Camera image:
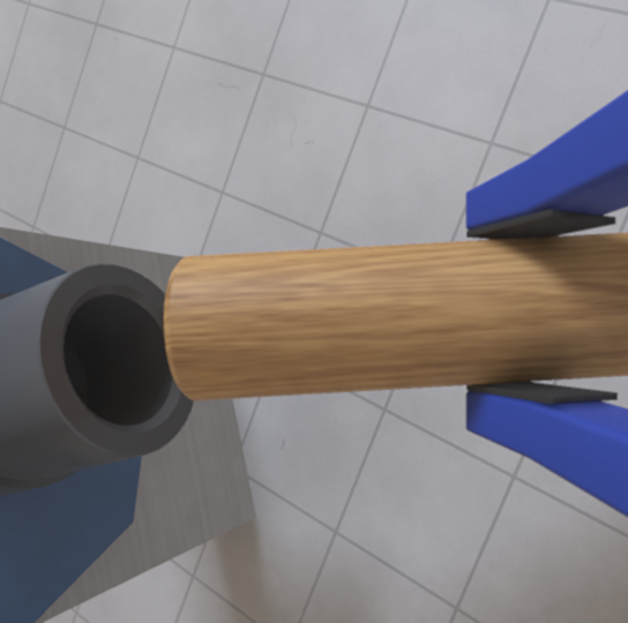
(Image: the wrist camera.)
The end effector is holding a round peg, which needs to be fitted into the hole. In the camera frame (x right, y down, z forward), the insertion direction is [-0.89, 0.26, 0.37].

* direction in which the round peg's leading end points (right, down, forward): [-1.00, 0.06, -0.01]
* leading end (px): (187, 328)
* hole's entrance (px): (129, 356)
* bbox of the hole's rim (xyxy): [70, 292, 178, 424]
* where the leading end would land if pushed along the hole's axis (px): (114, 352)
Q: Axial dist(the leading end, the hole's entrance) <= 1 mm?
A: no
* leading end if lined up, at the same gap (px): (201, 334)
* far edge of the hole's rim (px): (173, 342)
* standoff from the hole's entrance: 21.3 mm
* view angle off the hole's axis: 45°
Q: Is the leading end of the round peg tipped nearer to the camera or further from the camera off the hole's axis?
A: nearer
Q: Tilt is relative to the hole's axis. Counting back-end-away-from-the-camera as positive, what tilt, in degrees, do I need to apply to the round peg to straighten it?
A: -22 degrees
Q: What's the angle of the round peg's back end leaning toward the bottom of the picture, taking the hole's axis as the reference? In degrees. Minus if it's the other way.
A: 14
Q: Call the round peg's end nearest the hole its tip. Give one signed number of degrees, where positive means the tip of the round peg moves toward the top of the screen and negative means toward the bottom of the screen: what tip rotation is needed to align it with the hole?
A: -14
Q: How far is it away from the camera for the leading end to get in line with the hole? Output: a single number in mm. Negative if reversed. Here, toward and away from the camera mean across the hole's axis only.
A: 3.8
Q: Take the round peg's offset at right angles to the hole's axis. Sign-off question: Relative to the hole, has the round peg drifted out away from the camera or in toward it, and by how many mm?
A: In toward the camera, 3.8 mm
